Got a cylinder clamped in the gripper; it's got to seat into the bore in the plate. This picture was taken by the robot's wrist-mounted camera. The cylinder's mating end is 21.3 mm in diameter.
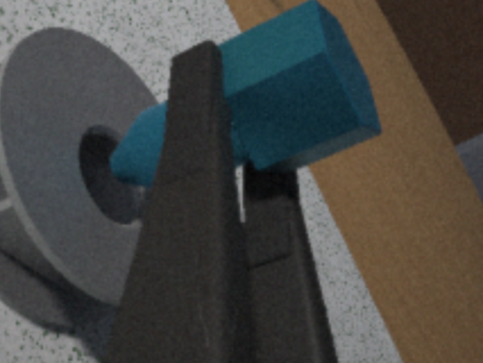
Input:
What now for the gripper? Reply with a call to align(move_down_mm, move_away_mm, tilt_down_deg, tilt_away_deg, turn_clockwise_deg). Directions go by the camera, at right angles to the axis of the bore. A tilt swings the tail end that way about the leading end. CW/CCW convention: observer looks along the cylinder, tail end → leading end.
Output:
align(1.3, 1.1, -2, -2, 0)
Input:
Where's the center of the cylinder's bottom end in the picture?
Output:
[119, 168]
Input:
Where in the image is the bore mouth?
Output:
[116, 175]
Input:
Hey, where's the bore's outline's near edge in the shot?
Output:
[90, 188]
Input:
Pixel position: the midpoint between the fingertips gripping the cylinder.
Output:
[236, 103]
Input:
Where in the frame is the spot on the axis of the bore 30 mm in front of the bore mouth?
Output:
[214, 130]
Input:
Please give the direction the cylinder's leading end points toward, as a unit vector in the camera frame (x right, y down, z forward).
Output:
[-0.84, 0.43, 0.34]
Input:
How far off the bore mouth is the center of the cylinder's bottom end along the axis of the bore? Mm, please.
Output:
2.5 mm
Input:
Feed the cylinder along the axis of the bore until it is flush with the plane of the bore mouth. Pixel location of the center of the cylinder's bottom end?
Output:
[112, 172]
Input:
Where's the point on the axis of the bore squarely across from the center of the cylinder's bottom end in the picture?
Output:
[124, 172]
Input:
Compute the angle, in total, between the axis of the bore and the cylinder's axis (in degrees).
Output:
2
